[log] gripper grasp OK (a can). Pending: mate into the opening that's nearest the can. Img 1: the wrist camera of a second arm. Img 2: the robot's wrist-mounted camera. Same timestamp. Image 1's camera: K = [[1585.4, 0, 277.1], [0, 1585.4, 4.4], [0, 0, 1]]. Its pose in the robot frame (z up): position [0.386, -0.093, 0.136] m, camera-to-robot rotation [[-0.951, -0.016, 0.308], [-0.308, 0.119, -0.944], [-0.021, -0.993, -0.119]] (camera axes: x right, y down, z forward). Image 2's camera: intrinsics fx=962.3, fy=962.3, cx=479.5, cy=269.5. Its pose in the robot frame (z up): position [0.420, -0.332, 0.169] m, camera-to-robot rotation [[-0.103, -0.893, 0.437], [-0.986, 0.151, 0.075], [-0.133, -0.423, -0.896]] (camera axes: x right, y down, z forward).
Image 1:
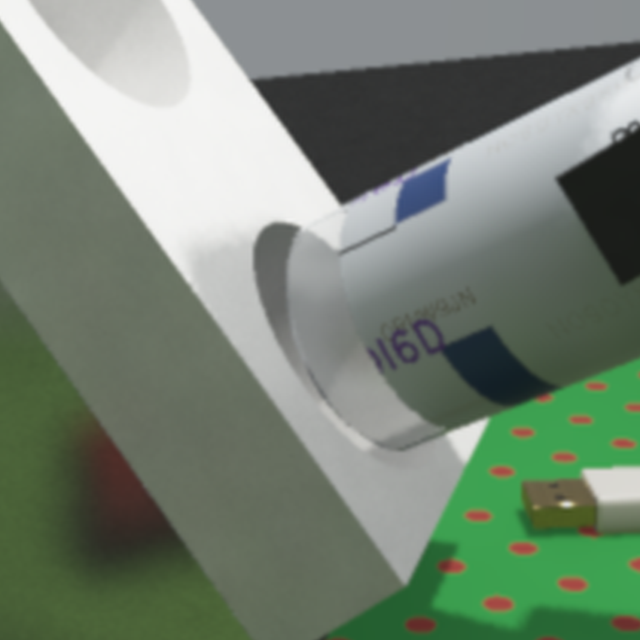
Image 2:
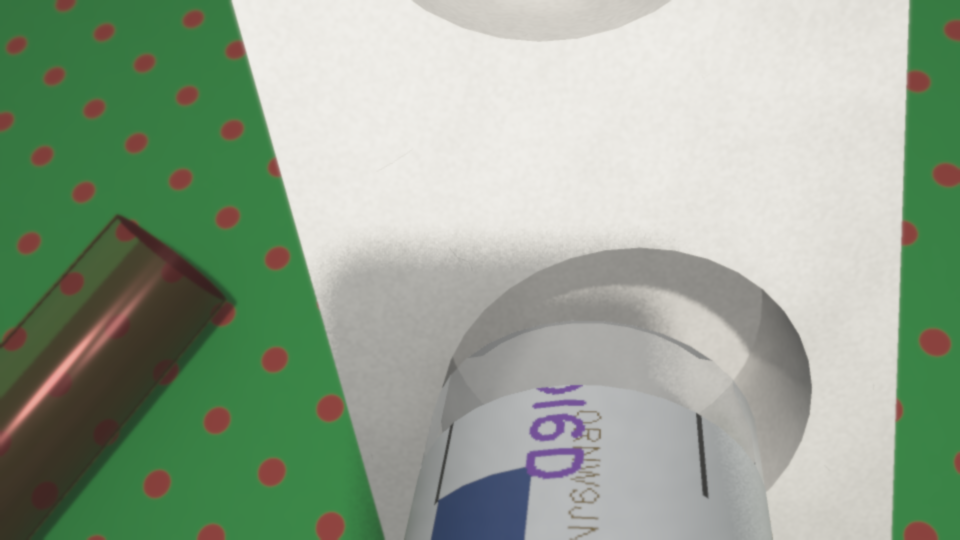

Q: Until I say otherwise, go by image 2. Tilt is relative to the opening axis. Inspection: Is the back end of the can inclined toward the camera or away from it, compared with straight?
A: The back end is inclined 7° away from the camera.
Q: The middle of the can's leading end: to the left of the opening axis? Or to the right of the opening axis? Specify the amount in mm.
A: 4.6 mm left
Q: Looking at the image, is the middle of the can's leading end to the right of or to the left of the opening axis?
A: left
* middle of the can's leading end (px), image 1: (354, 335)
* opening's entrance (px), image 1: (347, 340)
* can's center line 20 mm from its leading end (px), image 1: (455, 291)
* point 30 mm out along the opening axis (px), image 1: (489, 244)
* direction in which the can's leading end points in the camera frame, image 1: [-0.77, 0.45, 0.46]
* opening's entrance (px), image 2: (625, 413)
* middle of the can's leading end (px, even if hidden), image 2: (591, 433)
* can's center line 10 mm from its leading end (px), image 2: (588, 496)
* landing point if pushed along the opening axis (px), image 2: (588, 415)
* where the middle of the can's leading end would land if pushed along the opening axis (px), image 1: (337, 347)
